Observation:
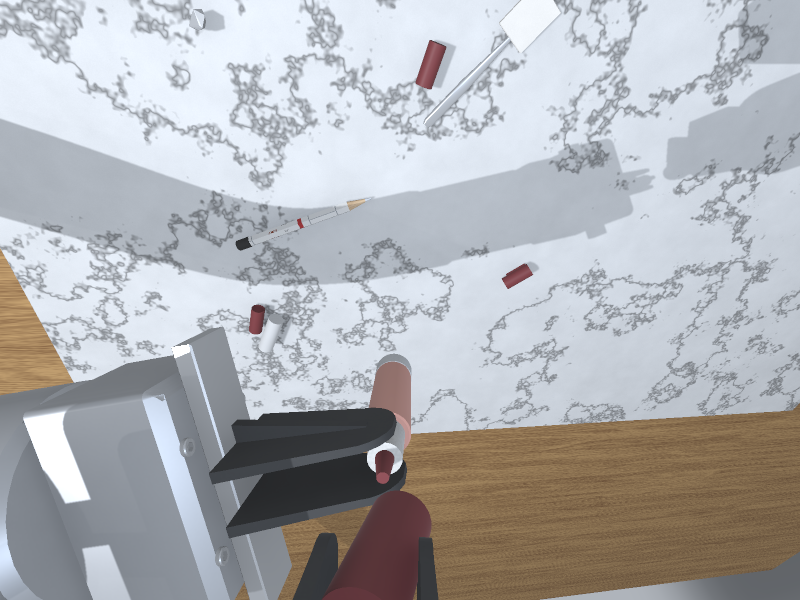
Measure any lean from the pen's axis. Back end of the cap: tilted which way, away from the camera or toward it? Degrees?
Toward the camera, 7°
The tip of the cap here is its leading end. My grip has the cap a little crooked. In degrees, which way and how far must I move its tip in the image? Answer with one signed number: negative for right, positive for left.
12°
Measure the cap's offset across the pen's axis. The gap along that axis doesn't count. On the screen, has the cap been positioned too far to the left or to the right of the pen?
It has been positioned too far to the right.
